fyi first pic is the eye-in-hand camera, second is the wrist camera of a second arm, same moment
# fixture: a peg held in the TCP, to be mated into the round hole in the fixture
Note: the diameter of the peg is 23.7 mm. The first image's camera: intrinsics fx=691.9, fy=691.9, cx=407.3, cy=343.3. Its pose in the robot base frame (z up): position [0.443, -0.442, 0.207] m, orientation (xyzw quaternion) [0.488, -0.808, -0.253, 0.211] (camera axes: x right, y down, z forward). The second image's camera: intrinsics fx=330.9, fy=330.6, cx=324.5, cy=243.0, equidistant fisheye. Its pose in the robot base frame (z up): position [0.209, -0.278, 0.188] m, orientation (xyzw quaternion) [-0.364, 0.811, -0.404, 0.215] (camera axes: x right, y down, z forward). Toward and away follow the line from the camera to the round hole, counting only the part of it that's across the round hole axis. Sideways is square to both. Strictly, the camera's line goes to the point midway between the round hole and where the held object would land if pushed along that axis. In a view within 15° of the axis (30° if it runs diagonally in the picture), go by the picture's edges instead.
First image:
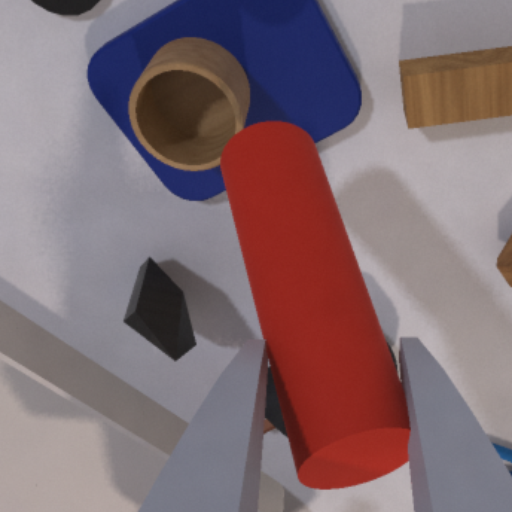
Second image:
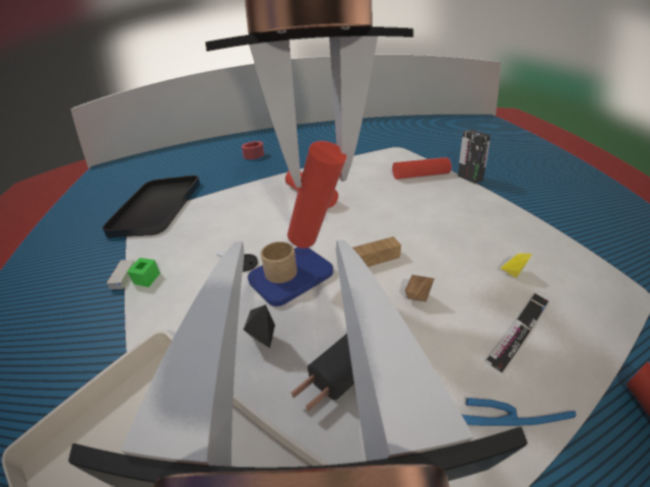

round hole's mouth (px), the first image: (186, 119)
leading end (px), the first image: (269, 161)
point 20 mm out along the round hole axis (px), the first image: (172, 151)
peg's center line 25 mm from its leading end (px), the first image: (292, 235)
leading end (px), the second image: (302, 235)
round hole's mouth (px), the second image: (277, 250)
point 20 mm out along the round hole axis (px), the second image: (273, 230)
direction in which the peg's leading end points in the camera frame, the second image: [-0.24, 0.61, 0.76]
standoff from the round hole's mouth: 1.4 cm
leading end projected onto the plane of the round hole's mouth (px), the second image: (303, 250)
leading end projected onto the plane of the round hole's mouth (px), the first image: (273, 139)
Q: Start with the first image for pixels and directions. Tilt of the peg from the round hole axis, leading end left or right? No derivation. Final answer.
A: left
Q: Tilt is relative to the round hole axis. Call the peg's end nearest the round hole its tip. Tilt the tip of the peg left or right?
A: Right
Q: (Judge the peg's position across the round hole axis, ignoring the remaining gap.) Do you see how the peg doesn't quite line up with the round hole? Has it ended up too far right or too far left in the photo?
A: It's ended up too far right.
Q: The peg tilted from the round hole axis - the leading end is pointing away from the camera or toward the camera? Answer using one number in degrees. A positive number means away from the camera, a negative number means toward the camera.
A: -13
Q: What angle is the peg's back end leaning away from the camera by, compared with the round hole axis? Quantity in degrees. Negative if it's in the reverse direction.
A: 13
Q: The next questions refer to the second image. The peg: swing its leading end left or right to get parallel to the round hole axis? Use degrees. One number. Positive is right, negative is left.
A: 14
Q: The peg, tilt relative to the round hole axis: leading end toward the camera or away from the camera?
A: away
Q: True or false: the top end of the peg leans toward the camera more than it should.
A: True
